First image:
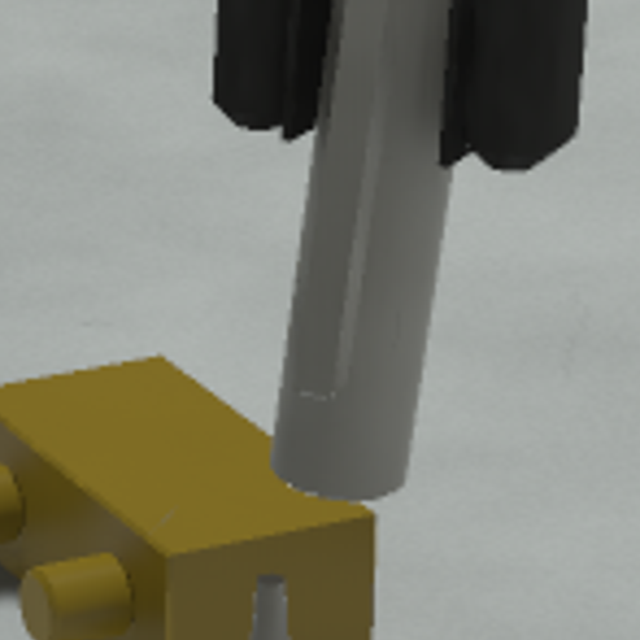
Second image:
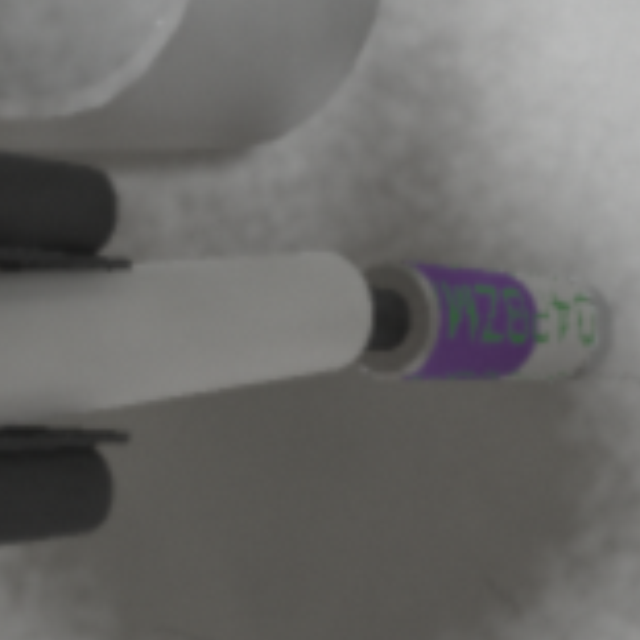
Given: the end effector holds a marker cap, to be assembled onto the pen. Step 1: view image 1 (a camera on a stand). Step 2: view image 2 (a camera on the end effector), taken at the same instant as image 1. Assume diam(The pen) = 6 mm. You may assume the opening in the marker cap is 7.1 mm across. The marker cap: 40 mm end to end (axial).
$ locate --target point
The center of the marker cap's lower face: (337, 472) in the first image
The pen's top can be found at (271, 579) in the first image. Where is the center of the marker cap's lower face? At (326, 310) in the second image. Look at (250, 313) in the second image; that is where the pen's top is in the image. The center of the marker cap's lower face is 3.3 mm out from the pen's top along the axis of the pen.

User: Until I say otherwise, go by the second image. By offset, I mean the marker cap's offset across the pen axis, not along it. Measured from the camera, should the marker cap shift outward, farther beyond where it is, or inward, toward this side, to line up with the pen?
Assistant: Outward
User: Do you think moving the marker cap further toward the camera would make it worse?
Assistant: Yes
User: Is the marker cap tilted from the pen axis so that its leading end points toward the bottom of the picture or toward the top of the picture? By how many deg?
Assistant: up, 6°
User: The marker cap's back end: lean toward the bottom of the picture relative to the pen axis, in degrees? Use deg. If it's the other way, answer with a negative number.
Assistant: 6
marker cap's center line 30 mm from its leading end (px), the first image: (398, 51)
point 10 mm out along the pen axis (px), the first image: (275, 437)
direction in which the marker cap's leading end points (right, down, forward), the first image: [-0.09, 0.87, 0.48]
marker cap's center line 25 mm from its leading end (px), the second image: (81, 339)
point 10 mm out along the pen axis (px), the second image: (166, 308)
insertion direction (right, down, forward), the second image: [0.64, 0.01, 0.77]
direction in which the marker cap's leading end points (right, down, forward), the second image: [0.64, -0.10, 0.77]
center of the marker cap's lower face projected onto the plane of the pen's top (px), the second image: (353, 312)
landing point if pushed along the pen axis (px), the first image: (336, 518)
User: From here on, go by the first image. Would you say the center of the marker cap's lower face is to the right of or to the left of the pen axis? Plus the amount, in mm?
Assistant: right, 4 mm
